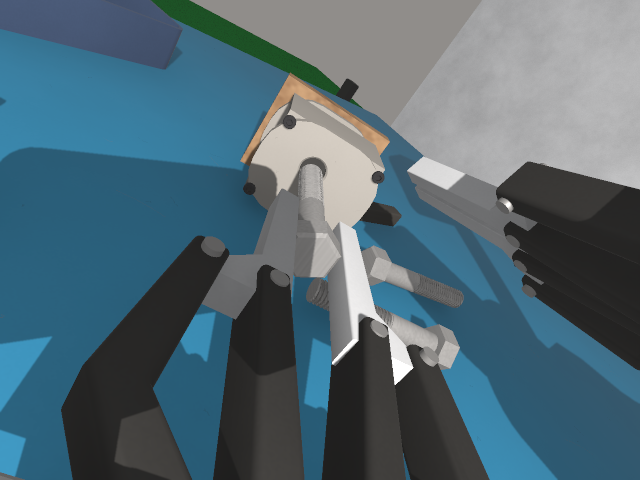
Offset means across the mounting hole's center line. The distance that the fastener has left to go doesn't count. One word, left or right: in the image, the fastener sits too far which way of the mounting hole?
left
